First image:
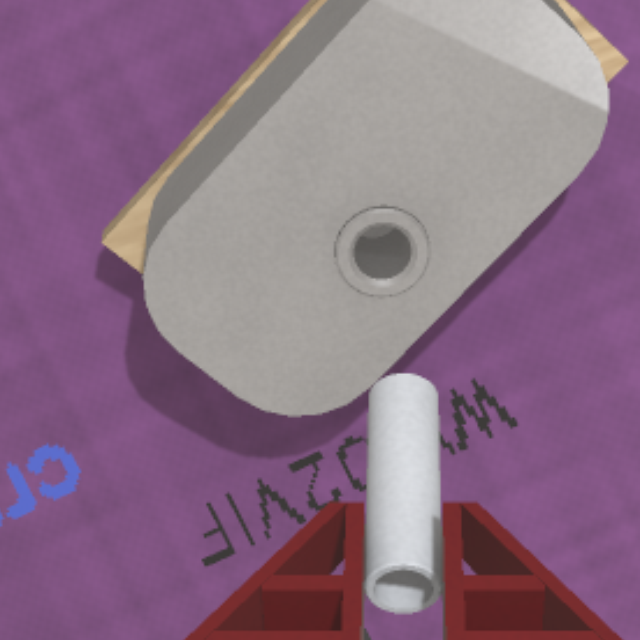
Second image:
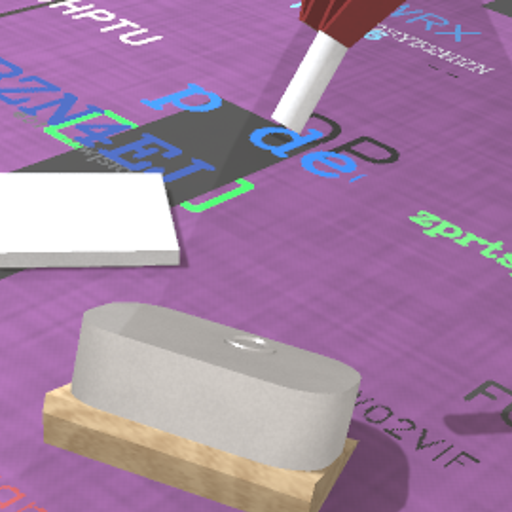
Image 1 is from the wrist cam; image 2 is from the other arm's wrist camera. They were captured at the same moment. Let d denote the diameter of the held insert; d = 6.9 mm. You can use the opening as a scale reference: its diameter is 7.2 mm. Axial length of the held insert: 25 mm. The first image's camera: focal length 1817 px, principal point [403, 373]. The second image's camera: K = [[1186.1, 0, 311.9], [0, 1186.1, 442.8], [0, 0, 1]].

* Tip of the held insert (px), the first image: [403, 399]
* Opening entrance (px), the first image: [383, 254]
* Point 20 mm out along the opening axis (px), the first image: [398, 320]
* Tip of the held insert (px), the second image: [285, 125]
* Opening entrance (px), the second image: [250, 341]
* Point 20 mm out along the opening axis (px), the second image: [269, 255]
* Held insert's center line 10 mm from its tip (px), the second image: [309, 82]
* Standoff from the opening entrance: 48.1 mm
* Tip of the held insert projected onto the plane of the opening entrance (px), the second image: [238, 342]
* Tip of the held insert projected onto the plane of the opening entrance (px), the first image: [365, 224]

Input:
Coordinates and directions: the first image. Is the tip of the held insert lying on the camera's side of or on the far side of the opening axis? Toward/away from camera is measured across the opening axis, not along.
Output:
Camera's side

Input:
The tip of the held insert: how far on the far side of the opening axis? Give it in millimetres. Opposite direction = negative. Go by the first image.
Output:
-4.3

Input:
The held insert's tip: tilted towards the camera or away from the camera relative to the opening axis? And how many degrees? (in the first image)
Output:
16 deg towards

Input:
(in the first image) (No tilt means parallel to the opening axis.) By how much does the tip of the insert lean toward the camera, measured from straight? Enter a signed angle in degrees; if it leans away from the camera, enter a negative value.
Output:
16°

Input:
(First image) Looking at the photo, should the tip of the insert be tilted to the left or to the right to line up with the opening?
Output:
To the left.

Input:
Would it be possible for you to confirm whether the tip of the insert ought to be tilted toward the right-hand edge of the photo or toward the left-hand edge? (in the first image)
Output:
It ought to be tilted toward the left-hand edge.
